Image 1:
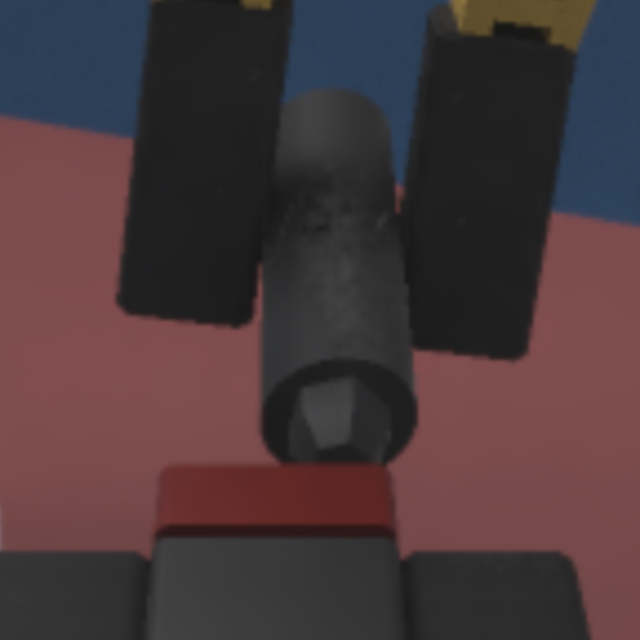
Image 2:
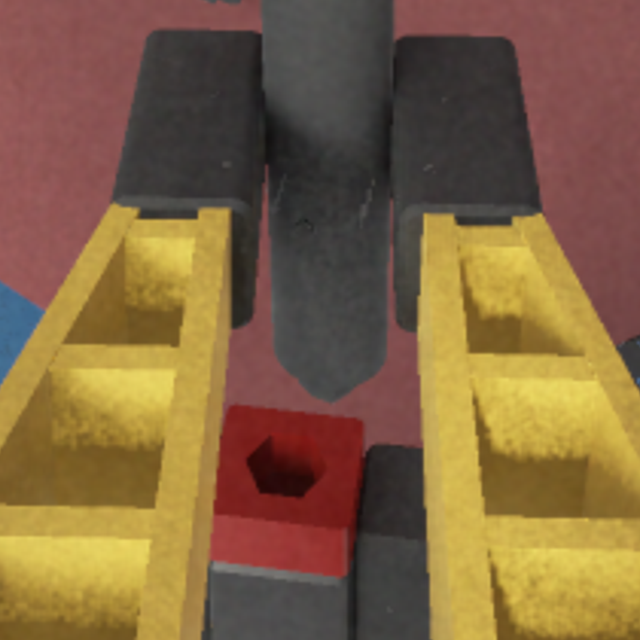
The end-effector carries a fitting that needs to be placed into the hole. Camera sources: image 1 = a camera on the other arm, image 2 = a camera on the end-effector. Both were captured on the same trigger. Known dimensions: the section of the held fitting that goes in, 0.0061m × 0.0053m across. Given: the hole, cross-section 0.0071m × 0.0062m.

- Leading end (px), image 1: (340, 467)
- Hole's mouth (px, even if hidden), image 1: (275, 558)
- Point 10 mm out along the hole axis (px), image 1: (275, 465)
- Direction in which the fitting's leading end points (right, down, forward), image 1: [0.00, 0.45, -0.89]
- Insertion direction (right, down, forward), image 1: [0.00, 0.40, -0.92]
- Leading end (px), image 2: (330, 386)
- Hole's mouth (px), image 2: (286, 464)
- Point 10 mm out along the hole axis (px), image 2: (285, 382)
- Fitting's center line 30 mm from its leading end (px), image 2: (328, 114)
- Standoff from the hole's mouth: 10.0 mm
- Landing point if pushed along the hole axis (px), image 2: (329, 468)
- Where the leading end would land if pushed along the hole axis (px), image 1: (345, 560)
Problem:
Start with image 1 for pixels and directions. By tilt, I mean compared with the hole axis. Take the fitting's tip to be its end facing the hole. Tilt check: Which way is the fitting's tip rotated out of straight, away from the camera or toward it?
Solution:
The tip is rotated 3° away from the camera.
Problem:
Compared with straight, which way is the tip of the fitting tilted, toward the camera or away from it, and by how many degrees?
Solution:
Away from the camera, 3°
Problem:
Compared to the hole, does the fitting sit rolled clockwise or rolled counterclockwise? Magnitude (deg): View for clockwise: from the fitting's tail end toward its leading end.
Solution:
Clockwise, 15 deg
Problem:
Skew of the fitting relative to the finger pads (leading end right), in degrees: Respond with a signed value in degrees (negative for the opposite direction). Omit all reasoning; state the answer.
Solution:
1
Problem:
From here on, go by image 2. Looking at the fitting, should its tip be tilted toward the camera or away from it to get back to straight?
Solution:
toward
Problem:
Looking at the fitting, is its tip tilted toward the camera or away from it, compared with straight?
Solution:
away
